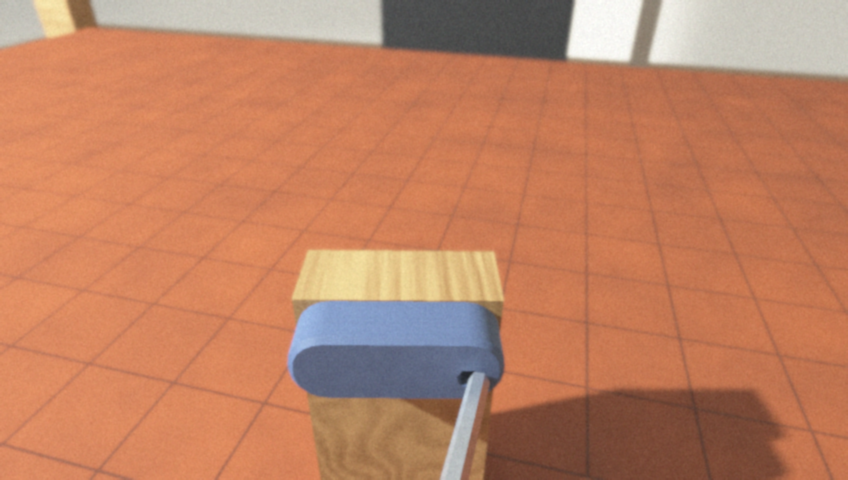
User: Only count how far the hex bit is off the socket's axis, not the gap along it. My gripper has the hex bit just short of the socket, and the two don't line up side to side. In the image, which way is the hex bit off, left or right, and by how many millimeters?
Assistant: Right, 2.9 mm
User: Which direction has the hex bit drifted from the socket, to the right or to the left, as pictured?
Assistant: It has drifted to the right.
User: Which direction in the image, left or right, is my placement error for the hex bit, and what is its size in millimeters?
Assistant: Right, 2.9 mm
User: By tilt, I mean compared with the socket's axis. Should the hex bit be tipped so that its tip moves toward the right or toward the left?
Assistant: Its tip should move toward the left.
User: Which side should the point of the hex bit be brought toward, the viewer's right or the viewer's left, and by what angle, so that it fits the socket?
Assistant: The viewer's left, 11.5°
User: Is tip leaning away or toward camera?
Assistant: away
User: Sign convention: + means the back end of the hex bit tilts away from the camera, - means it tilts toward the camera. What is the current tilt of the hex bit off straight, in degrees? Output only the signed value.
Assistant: -16.6
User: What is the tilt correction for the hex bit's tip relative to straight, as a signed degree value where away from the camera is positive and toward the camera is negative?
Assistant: -16.6°
